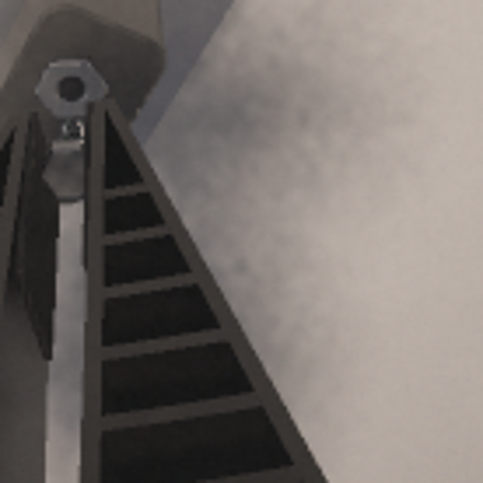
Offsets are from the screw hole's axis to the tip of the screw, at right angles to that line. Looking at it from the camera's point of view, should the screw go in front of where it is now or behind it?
front

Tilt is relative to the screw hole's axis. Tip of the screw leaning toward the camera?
No

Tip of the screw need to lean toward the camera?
Yes
